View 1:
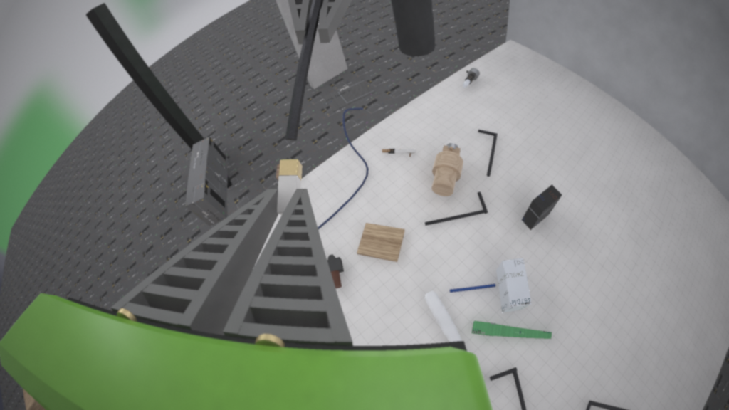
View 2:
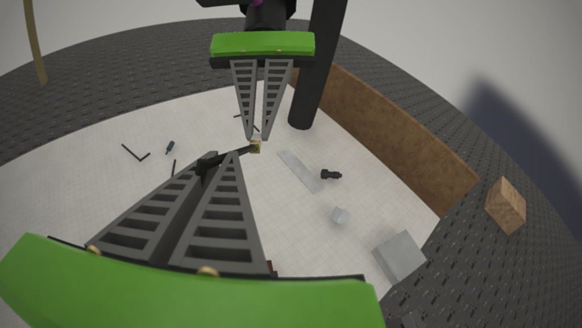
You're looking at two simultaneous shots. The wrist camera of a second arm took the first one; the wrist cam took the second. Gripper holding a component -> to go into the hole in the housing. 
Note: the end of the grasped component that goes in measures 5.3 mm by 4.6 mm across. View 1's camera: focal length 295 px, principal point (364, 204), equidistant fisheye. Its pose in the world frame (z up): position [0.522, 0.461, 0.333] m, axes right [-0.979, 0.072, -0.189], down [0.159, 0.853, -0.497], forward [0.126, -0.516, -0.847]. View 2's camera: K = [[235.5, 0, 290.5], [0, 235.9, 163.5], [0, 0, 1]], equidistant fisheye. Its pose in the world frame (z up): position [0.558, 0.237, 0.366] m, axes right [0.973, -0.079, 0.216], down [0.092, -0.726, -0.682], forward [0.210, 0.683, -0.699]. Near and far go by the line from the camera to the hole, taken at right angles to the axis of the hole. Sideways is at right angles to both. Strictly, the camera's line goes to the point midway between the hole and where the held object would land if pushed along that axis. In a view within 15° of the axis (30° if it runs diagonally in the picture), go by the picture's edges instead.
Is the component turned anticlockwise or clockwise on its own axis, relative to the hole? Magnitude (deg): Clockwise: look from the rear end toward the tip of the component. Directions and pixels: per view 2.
Unclear from this view: somewhere between 37 deg clockwise and 4 deg clockwise. A closer look or another angle would help.
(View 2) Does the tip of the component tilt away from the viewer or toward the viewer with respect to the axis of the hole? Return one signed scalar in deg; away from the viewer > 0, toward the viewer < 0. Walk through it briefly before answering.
Tip at (252, 147)
50 mm back along its center line: (227, 156)
If it were straight, that would be at (240, 181)
The difference has a component of 17.1 px toward the viewer
At about 1.55 px/mm, that's 17.1 / 1.55 = 11.0 mm
Its rear end leans asin(11.0 / 50) = 13° that way, so its tip points away from the viewer
So: 13
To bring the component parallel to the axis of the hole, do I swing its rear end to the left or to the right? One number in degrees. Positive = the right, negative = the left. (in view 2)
13
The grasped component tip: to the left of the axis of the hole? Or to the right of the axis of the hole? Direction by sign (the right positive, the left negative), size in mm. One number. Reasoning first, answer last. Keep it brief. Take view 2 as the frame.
Tip at (252, 147), hole at (254, 148)
Gap along the axis ≈ 9.1 mm
Pushed straight in, it lands at (253, 143)
Its miss has a component of 2.3 px to the left
Scale that way ≈ 1.26 px/mm
Offset = 2.3 / 1.26 = 1.8 mm
So: -1.8
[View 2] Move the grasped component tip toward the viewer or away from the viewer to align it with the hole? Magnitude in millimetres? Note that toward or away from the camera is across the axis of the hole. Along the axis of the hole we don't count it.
away, 4.5 mm
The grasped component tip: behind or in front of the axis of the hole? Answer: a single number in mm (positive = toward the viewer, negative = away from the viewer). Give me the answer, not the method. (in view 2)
4.5
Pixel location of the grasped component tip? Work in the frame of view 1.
(290, 140)
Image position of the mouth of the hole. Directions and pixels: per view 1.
(291, 162)
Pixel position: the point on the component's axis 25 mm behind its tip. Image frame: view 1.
(299, 87)
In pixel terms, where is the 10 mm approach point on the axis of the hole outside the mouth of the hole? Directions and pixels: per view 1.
(293, 142)
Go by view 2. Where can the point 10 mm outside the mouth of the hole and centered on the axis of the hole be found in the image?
(252, 153)
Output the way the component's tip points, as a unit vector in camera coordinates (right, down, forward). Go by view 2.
[0.12, -0.17, 0.98]
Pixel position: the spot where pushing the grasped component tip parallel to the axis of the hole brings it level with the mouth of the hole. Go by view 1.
(289, 158)
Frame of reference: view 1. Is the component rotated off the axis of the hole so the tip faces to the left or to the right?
left
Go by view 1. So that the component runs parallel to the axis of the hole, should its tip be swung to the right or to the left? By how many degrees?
right, 3 deg
